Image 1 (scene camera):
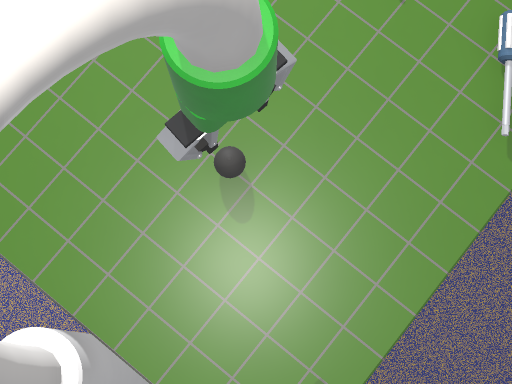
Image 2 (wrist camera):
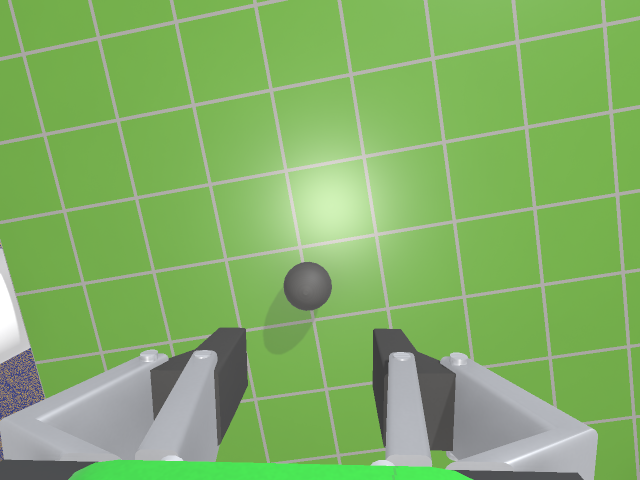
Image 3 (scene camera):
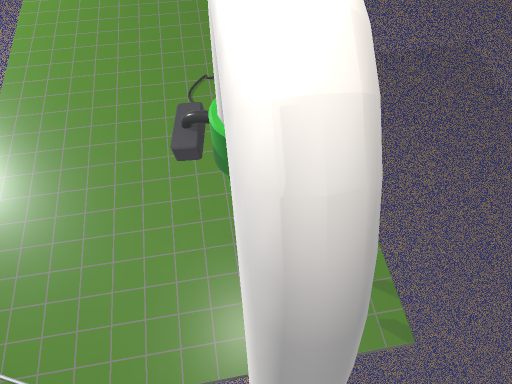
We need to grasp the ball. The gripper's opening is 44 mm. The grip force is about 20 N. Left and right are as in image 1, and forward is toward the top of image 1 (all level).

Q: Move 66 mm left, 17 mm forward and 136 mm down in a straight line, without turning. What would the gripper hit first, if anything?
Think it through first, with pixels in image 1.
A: Path of the gripper's tip: [230, 120] to [168, 142]
Height above the table: 127 mm to -9 mm
After 143 mm, a finger hits the table at [147, 148].
Answer: The table
